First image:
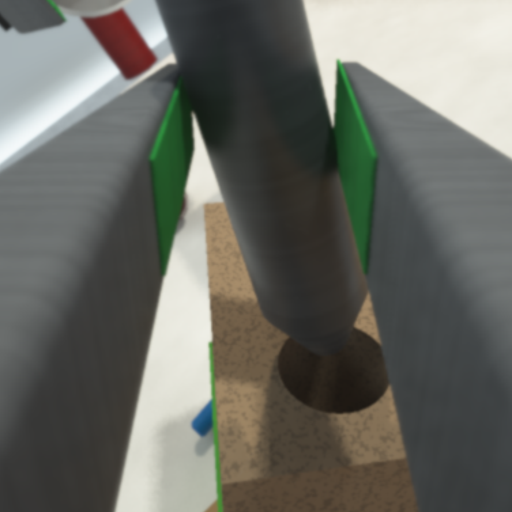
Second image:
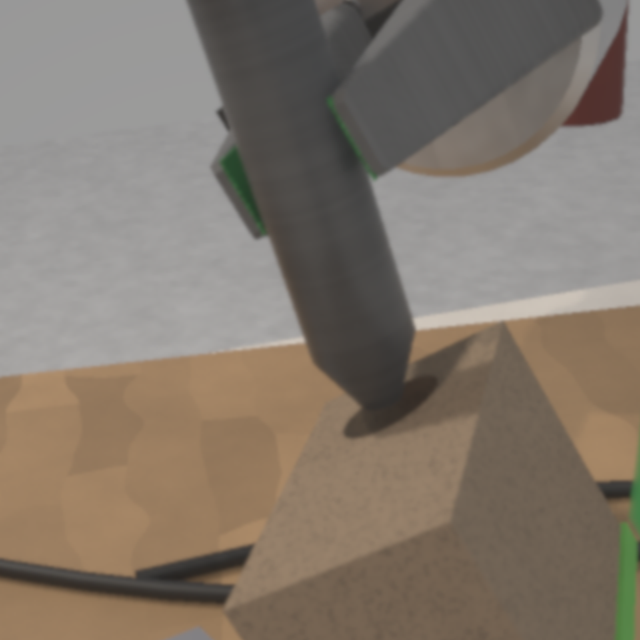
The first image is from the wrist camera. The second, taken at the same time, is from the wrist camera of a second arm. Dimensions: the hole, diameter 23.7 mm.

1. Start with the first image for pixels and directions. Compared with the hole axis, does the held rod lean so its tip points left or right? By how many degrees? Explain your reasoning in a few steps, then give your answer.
Tip at [327, 338]
50 mm back along its center line: [268, 135]
If it were straight, that would be at [338, 127]
The difference has a component of 68.4 px left
At about 5.63 px/mm, that's 68.4 / 5.63 = 12.1 mm
Its rear end leans asin(12.1 / 50) = 14° that way, so its tip points right
Answer: 14 degrees right
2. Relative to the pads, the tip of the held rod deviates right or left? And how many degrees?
14 degrees right
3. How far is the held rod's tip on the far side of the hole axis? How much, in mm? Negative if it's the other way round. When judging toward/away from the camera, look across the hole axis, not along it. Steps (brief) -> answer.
The first image: tip at [327, 338], hole at [334, 364]
The second image: tip at [381, 400], hole at [390, 406]
Let g be the gap along the axis, d the offset away from the first image's camera, and s the offset to the right in the first image
s ≈ -1.7 mm
In the first image it looks 4.9 mm out along the axis: 0.67 g + 0.74 d + 0.01 s = 4.9
In the second image it looks 2.1 mm out along the axis: 0.95 g - 0.24 d + 0.19 s = 2.1
Solving: g = 3.4 mm, d = 3.5 mm
Answer: 3.5
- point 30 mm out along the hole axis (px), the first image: [340, 248]
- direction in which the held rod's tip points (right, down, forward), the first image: [0.25, 0.88, 0.40]
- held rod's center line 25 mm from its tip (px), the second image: [347, 294]
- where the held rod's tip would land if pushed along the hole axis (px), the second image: [389, 413]
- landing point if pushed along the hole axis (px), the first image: [326, 350]
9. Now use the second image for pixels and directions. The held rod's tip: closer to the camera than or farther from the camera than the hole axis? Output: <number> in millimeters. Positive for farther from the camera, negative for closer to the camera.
-3.8
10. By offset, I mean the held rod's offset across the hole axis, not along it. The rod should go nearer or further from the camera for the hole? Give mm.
Further, 3.8 mm.
